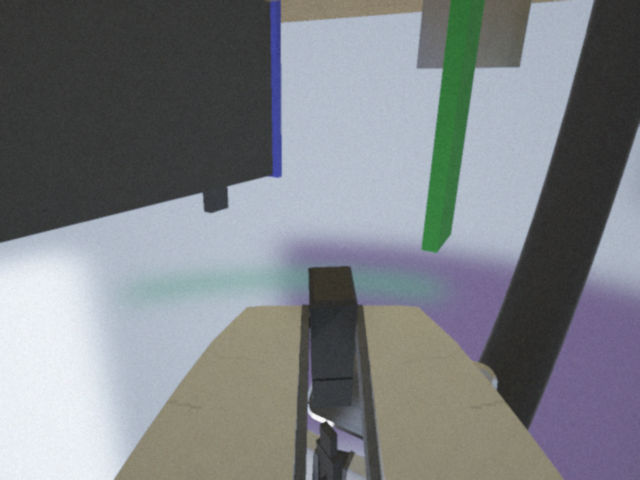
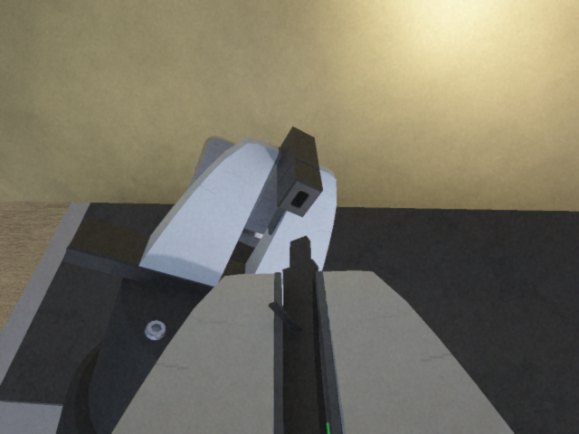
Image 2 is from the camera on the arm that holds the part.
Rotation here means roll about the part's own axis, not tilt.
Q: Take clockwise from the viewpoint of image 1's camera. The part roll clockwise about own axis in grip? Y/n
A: Yes

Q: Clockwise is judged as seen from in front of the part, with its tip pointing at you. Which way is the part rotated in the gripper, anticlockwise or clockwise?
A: Clockwise
